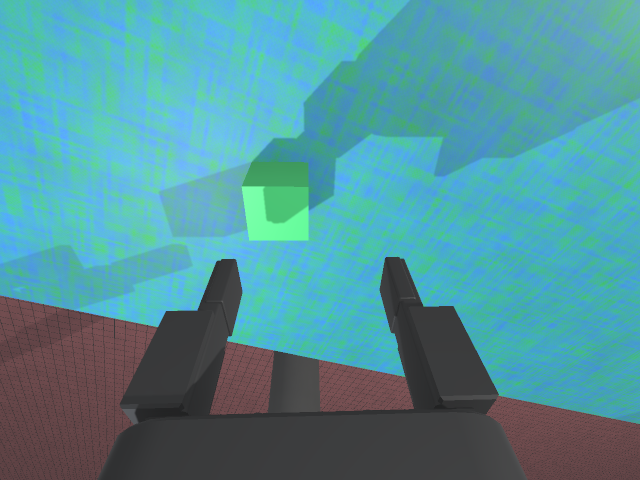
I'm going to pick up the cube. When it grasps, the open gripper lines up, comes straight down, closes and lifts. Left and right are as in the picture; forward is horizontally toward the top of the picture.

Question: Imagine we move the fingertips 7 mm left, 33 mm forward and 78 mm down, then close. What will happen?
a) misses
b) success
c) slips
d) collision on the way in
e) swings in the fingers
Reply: b
